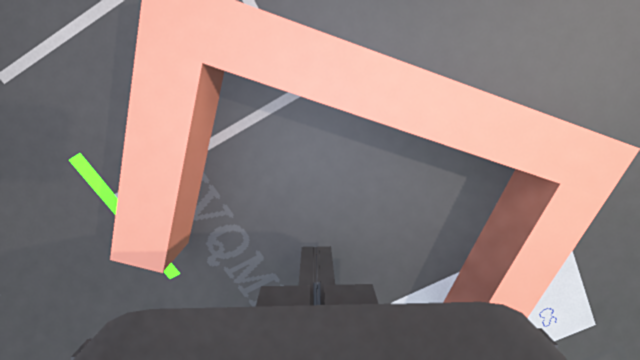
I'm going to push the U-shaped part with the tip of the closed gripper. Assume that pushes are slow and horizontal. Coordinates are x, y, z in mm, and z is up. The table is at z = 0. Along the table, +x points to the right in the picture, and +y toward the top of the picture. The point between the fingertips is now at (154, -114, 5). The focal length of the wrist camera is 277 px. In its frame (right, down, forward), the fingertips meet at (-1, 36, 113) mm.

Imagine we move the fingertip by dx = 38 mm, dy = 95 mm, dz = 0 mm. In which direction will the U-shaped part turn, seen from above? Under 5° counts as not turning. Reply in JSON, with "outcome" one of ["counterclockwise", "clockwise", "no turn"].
{"outcome": "no turn"}

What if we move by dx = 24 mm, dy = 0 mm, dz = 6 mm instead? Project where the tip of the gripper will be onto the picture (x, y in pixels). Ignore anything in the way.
(378, 276)
